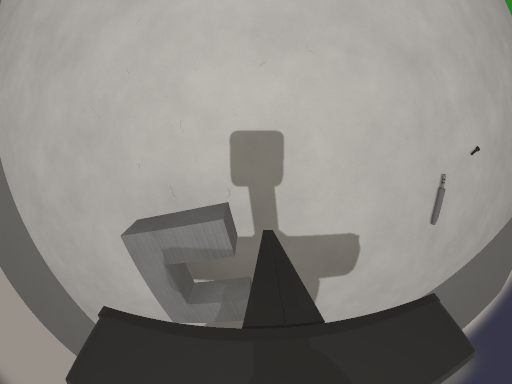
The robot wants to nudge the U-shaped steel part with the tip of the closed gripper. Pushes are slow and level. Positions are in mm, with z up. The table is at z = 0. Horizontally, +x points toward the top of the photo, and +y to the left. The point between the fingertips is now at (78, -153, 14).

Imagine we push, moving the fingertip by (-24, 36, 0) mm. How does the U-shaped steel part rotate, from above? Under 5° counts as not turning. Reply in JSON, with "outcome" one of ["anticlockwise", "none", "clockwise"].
{"outcome": "none"}

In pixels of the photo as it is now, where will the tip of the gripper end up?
(217, 261)

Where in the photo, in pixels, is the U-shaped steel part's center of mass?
(188, 274)
